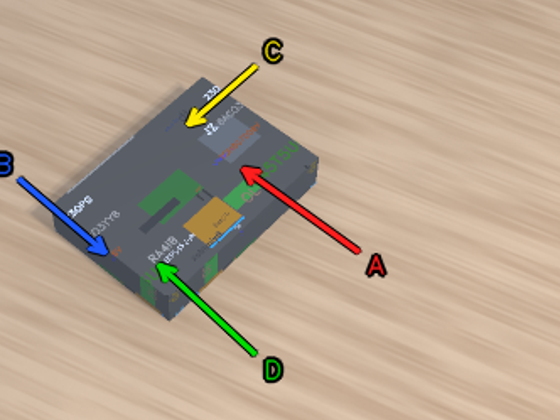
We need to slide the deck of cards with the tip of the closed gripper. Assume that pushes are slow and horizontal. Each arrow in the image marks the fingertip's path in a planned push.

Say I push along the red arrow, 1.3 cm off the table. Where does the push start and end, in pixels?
From [357, 251] to [244, 169]

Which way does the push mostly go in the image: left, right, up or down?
left

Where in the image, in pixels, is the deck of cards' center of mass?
[186, 194]

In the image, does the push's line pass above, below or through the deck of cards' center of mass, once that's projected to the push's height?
Above it

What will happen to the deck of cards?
It slides, and turns counterclockwise by about 20° (seen from above).
